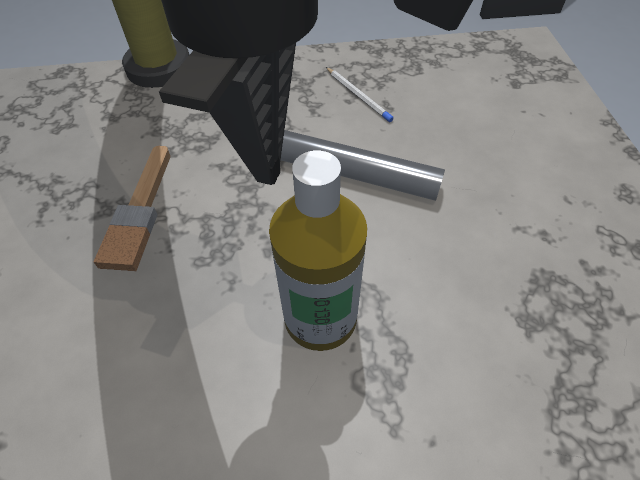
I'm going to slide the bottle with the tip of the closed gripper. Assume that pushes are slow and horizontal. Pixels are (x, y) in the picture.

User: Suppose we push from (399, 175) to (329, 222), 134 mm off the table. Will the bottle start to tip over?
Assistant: Yes.
